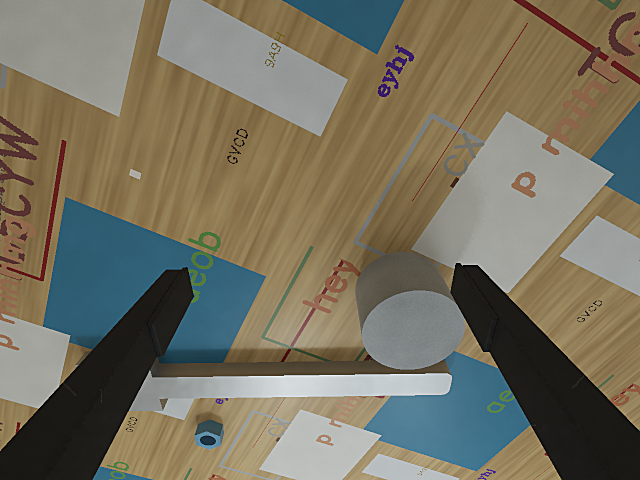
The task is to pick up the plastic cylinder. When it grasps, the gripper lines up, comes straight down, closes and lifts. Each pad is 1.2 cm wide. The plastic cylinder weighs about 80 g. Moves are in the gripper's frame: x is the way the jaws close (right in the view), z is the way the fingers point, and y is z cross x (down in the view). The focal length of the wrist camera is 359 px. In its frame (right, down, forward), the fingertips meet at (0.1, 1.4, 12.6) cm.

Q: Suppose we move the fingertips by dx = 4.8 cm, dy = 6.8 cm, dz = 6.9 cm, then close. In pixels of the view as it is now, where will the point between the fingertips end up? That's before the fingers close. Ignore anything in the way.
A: (400, 308)

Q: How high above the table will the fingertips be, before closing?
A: 0.9 cm

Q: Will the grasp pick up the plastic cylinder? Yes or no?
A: Yes
